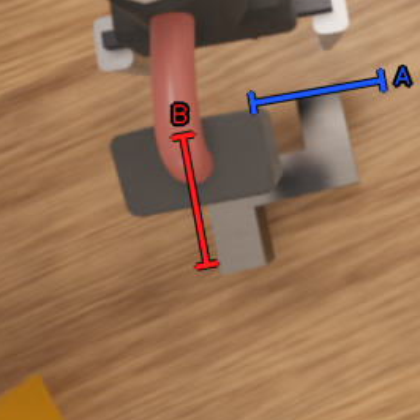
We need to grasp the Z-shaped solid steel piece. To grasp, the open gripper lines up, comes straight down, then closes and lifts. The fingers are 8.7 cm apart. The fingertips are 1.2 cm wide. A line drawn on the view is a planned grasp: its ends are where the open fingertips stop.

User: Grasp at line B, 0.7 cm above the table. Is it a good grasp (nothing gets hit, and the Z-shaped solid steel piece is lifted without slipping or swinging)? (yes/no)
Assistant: no
